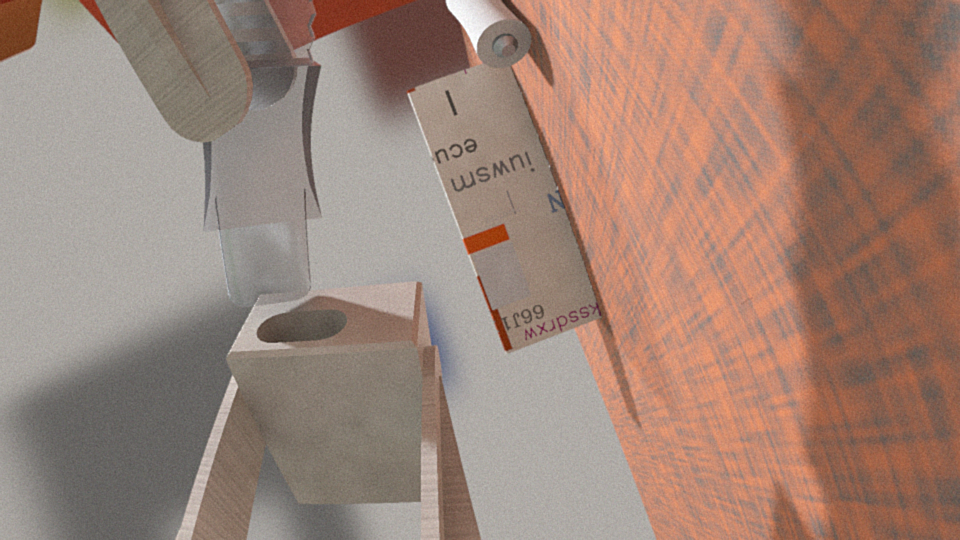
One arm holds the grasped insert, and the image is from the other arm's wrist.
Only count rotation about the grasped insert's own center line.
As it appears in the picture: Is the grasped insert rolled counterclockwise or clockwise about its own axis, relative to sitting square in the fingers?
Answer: Counterclockwise
